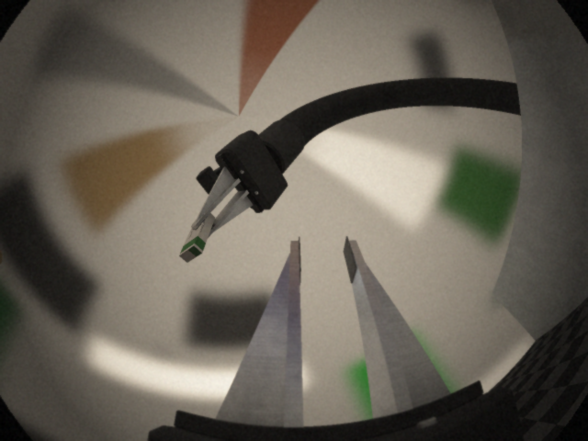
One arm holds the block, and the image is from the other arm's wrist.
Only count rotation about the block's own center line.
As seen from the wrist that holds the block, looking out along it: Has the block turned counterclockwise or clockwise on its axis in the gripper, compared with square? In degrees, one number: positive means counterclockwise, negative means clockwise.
-5
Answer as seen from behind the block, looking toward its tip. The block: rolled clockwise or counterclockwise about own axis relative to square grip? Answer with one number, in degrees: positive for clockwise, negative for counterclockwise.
5
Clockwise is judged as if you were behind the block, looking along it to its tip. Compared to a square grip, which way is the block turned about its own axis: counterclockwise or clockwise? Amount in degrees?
5° clockwise
